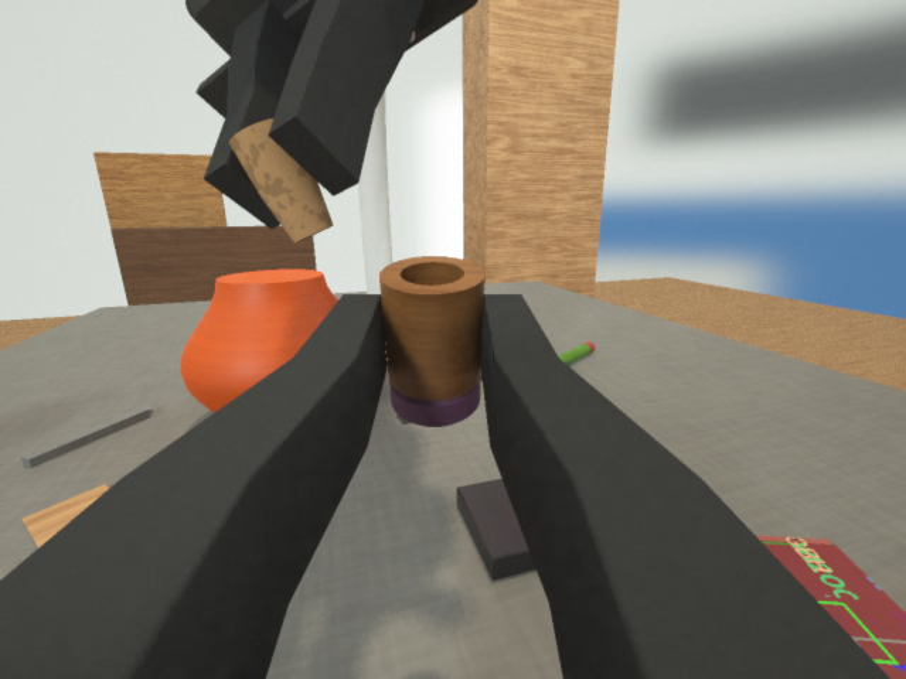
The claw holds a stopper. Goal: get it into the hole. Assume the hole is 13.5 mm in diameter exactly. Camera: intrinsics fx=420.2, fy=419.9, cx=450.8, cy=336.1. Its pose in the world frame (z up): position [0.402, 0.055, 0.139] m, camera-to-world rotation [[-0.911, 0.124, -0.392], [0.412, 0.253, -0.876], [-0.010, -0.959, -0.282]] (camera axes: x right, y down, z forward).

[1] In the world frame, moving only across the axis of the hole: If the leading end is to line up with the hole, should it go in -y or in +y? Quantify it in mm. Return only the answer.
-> +y, 26 mm
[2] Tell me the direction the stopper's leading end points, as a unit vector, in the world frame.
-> [-0.38, 0.12, -0.92]
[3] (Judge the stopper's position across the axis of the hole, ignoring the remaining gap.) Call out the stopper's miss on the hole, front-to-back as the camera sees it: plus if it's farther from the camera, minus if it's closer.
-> +22 mm
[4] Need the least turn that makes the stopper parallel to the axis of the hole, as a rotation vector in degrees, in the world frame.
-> [-18, -17, 5]
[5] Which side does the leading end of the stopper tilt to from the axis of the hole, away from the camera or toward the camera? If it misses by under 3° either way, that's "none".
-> Toward
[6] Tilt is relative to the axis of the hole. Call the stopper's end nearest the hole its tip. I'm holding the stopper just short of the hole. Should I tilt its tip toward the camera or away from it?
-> Away from the camera.
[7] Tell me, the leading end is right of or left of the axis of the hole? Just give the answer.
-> Left
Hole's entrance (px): (432, 272)
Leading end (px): (314, 234)
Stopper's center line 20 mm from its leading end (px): (269, 150)
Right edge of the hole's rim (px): (463, 270)
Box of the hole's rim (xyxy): [400, 262, 464, 285]
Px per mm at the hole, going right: 4.7
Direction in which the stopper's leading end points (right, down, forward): [0.40, 0.86, 0.31]
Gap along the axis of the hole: 4 mm
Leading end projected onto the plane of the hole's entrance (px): (316, 249)
